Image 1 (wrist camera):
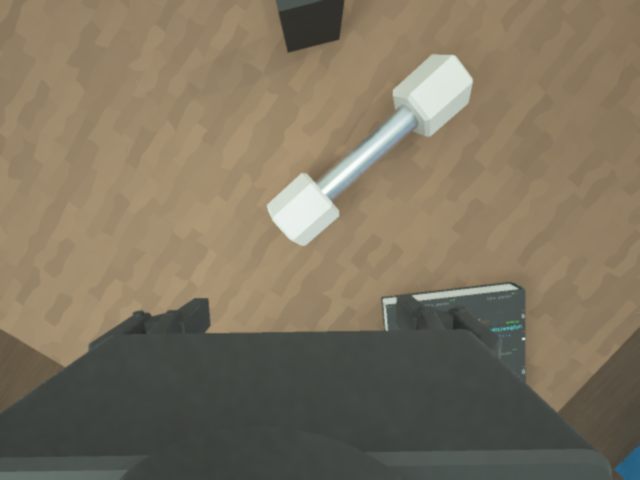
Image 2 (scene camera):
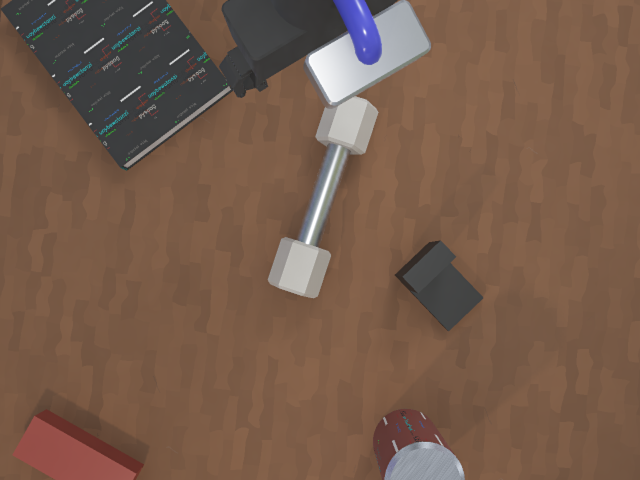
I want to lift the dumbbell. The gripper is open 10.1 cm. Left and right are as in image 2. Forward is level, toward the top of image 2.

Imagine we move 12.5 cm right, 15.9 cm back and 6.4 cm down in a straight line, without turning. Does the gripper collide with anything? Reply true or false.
false
